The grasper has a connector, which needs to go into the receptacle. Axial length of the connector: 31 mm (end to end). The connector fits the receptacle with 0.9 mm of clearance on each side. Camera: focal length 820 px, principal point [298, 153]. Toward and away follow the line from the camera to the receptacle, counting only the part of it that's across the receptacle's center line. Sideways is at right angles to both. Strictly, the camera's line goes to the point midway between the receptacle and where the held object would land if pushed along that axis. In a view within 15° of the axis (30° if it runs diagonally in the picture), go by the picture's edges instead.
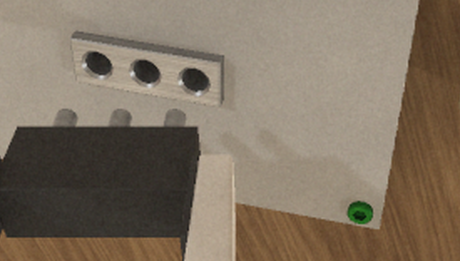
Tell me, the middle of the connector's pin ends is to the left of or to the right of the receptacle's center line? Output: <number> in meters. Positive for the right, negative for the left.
0.0008
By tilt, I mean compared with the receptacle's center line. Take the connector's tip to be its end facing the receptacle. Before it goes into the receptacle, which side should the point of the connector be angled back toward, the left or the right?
It should be angled back toward the right.
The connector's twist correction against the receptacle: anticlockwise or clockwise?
The twist correction is clockwise.
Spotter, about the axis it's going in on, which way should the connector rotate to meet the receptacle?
Clockwise
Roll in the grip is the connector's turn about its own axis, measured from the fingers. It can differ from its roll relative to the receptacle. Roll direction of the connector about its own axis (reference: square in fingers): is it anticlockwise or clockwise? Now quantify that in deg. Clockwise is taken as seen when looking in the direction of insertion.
0°
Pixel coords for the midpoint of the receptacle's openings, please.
[145, 73]
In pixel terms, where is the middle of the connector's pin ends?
[121, 117]
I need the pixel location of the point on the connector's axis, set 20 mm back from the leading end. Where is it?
[105, 176]
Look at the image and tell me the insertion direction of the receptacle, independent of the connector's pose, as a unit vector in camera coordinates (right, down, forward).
[0.20, -0.61, 0.76]
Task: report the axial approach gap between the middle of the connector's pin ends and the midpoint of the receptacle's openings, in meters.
0.0171 m
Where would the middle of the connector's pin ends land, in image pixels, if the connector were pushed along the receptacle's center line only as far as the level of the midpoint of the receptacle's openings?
[148, 75]
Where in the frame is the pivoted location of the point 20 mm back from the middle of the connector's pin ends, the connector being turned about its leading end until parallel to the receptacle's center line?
[85, 174]
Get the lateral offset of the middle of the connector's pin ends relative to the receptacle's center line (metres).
0.0008 m
